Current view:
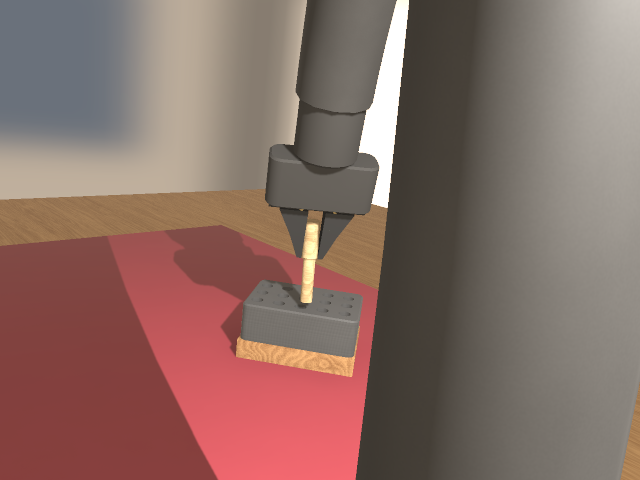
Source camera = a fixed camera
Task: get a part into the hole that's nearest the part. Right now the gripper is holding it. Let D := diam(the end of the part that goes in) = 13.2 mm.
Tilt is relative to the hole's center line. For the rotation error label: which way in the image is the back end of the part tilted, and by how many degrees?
Left, 2°

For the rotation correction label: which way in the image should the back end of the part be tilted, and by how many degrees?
Right, 2°

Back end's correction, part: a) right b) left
a

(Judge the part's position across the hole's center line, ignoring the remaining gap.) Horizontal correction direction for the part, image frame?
left

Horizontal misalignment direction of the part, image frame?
right
